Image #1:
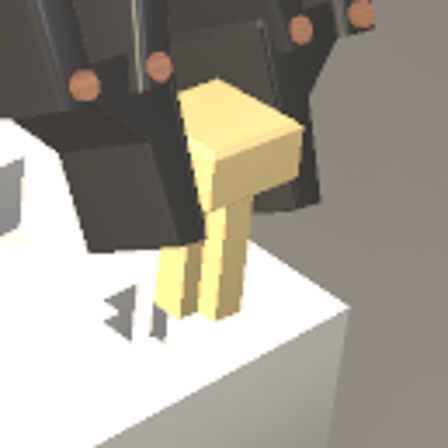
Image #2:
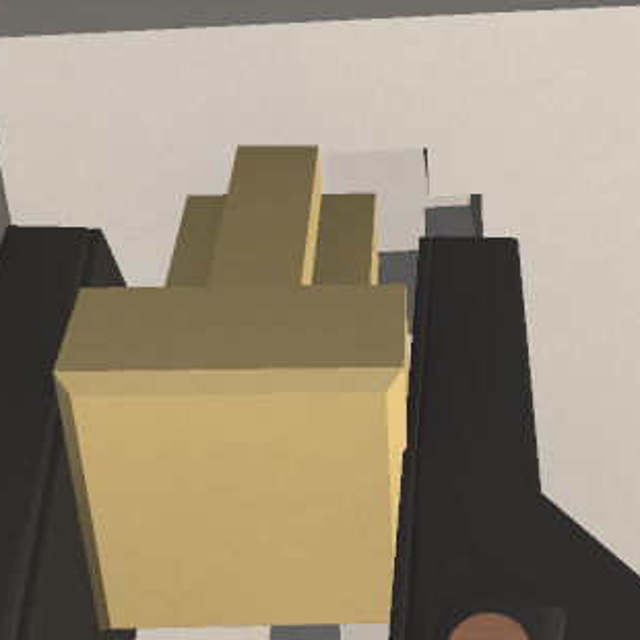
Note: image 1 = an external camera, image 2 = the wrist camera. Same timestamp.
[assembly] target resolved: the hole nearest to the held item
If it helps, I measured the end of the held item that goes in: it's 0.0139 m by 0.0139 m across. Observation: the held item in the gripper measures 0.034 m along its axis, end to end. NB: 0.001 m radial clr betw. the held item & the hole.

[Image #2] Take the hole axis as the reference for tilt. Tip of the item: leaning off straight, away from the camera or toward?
Toward
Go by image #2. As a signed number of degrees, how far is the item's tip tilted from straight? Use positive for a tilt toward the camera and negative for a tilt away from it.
+5°
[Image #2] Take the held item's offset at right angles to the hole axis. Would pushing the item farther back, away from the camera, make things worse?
No
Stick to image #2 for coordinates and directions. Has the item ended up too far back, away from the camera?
No
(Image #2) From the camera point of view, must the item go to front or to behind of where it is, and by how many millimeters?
To behind, 2 mm
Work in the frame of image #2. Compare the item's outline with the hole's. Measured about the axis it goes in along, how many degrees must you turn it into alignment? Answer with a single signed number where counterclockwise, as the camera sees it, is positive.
+2 degrees
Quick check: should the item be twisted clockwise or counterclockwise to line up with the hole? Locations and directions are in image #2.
counterclockwise
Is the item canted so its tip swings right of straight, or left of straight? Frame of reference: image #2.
Right
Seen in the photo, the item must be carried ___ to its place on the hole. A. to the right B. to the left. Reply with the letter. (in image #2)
A
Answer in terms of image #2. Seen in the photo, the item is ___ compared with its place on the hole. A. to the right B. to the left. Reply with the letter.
B
